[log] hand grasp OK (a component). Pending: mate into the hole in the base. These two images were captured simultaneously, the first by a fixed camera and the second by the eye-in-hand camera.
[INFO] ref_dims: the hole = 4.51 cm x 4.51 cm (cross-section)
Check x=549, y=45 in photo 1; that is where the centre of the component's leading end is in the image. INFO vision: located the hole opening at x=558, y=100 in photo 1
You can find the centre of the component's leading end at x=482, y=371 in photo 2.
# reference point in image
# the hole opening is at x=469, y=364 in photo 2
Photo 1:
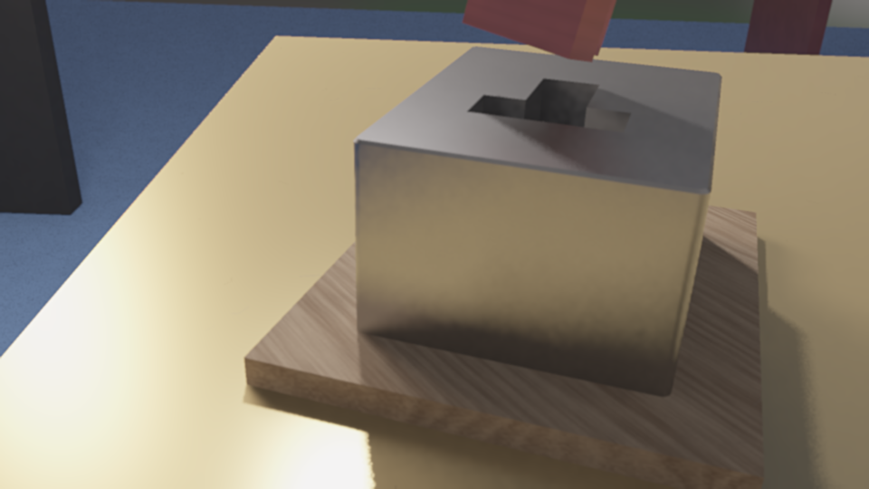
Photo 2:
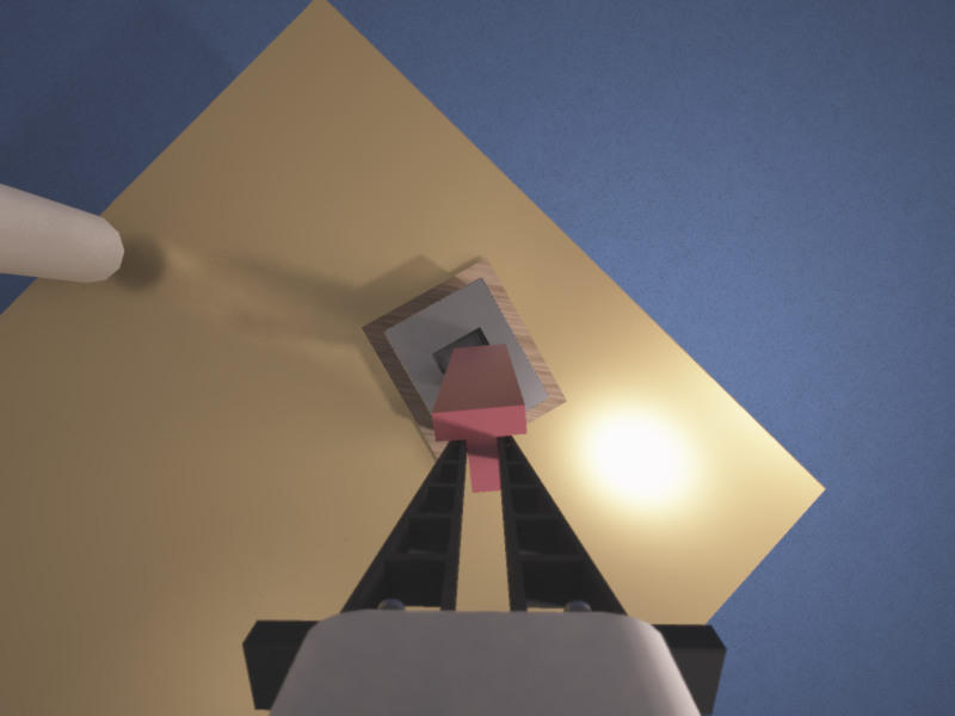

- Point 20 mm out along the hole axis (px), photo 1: x=564, y=34
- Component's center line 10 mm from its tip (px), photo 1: x=558, y=13
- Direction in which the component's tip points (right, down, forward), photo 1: [-0.25, 0.91, 0.34]
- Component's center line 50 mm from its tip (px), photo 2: x=482, y=391
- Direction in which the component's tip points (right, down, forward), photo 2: [0.01, -0.26, 0.97]
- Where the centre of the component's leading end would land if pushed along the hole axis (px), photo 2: x=481, y=370
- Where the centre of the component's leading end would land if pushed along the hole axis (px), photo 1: x=545, y=90

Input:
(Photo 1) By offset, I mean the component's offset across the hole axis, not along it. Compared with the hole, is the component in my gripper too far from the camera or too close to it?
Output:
It's too far from the camera.

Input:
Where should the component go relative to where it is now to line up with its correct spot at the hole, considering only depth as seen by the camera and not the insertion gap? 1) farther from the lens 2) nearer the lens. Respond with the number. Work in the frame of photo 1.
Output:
2

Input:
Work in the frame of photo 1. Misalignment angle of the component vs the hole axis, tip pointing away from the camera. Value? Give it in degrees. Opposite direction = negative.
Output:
-9

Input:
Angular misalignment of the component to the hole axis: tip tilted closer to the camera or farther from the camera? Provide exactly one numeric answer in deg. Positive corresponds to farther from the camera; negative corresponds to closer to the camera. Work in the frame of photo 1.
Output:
-9

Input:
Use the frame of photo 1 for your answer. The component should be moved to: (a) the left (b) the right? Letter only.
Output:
b

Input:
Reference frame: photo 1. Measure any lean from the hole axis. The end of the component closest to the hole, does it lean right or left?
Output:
It leans left.

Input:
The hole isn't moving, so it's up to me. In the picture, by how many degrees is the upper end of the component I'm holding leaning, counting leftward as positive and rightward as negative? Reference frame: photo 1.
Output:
-12°

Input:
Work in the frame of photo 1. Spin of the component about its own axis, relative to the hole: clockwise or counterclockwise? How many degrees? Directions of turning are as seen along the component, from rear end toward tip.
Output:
Clockwise, 24°

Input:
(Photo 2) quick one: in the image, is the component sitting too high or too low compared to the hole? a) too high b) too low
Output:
b

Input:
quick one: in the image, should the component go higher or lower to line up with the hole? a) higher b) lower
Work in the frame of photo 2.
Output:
a
